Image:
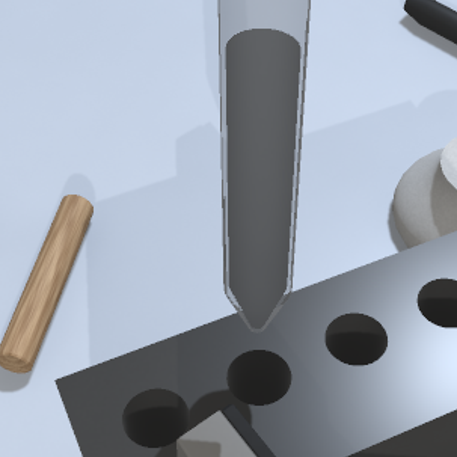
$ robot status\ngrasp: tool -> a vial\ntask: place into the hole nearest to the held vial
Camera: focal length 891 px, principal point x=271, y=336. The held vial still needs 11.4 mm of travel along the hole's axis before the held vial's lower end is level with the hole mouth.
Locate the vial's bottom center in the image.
x=257, y=326
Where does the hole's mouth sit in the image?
x=259, y=377
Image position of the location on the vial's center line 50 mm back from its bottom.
x=262, y=76
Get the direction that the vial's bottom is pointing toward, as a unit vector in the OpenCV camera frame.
[-0.03, 0.65, 0.76]
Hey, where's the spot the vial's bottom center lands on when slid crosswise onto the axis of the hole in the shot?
x=259, y=342
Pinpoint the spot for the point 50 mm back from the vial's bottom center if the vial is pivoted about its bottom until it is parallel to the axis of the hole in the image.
x=257, y=106
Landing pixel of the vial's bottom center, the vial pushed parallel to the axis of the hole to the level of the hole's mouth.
x=256, y=361
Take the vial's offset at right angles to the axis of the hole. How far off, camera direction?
3 mm too far from the camera.
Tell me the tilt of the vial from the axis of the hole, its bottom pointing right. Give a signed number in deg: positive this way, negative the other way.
-1
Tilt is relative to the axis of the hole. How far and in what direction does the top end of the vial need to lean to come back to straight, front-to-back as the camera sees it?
7° toward the camera
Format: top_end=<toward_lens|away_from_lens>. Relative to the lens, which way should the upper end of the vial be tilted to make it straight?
top_end=toward_lens
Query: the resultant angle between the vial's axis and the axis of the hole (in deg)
7°
